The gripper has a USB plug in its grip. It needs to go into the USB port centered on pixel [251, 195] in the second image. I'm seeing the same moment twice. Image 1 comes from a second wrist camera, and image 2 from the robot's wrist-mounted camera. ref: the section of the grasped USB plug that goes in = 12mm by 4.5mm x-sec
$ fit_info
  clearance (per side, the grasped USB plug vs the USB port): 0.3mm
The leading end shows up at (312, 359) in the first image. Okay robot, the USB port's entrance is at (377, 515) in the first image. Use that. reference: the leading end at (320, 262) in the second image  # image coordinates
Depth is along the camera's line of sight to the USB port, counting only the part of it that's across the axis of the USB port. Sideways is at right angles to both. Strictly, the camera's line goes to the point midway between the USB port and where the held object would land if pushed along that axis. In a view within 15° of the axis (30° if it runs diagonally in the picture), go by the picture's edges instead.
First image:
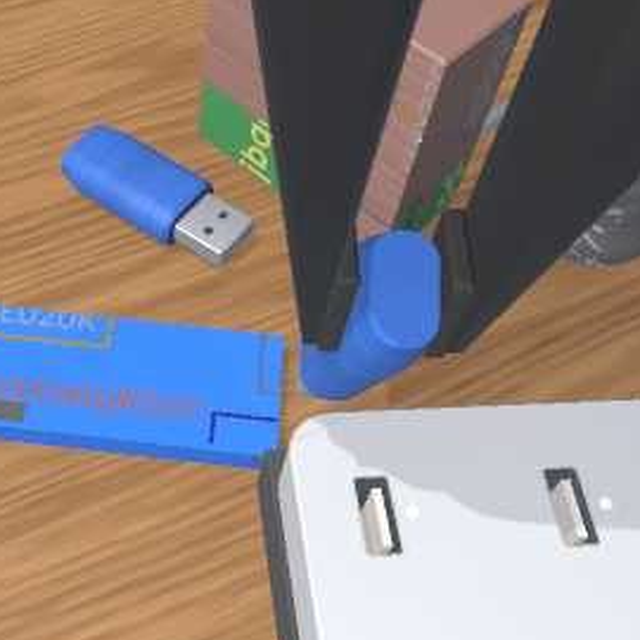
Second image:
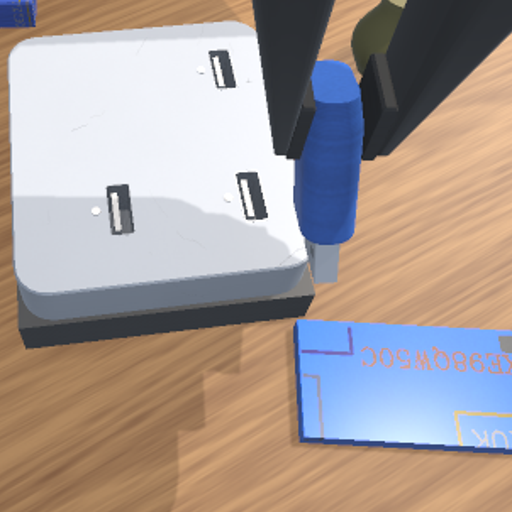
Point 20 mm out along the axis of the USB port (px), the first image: (408, 453)
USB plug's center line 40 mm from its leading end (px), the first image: (399, 292)
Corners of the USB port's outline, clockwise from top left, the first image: (353, 478), (386, 476), (402, 553), (368, 555)
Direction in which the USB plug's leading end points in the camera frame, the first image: [-0.09, 0.21, 0.97]
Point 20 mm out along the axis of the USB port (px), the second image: (264, 146)
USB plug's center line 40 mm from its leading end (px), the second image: (330, 90)
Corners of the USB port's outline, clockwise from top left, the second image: (235, 173), (257, 170), (268, 218), (246, 221)
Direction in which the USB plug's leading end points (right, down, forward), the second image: [0.09, 0.81, 0.58]
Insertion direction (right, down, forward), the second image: [-0.02, 0.55, 0.84]
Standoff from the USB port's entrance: 10 mm
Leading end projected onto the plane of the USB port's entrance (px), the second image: (310, 281)
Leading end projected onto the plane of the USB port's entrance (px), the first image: (302, 391)

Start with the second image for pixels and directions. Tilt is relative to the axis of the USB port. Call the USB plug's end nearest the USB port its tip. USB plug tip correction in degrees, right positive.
-13

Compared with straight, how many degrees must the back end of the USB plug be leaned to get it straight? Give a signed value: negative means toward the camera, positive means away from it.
-17°

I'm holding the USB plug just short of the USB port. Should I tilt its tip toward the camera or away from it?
Away from the camera.

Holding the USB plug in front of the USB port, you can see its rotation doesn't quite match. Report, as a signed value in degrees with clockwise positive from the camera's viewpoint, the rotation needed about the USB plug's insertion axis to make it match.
-7 degrees

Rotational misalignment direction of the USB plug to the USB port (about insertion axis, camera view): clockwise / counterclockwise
clockwise

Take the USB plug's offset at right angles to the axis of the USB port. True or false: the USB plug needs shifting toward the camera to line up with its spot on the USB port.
False

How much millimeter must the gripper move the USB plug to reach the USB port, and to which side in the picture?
18 mm to the left

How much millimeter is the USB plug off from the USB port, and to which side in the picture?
18 mm to the right

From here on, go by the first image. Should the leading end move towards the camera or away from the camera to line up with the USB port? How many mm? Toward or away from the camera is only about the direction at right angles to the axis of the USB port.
Towards, 16 mm

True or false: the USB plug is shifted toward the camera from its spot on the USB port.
False
